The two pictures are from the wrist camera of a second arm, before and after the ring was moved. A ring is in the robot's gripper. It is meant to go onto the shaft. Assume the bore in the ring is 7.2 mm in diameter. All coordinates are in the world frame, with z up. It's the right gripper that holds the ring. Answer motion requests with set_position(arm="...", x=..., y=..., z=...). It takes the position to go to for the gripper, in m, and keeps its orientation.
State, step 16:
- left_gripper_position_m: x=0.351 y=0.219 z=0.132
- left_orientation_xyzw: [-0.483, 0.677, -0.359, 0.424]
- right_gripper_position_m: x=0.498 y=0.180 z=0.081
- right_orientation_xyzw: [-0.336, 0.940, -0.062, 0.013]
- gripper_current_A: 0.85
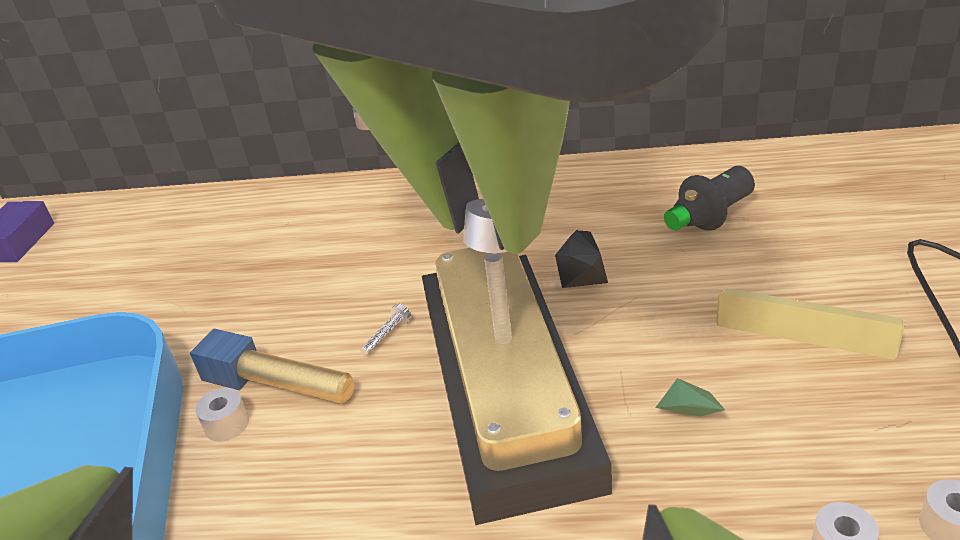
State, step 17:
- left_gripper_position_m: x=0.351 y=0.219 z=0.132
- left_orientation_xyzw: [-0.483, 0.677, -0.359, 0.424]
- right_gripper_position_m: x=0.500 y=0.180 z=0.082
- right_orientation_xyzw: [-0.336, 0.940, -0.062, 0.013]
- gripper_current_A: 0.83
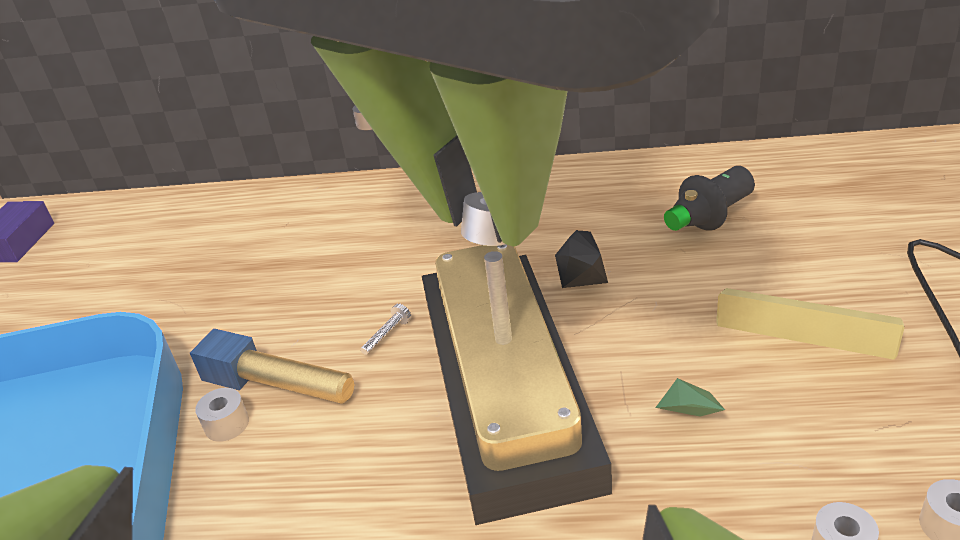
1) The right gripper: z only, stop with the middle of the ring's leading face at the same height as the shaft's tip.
set_position(arm="right", x=0.500, y=0.180, z=0.072)

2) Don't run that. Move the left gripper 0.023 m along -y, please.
set_position(arm="left", x=0.351, y=0.196, z=0.132)
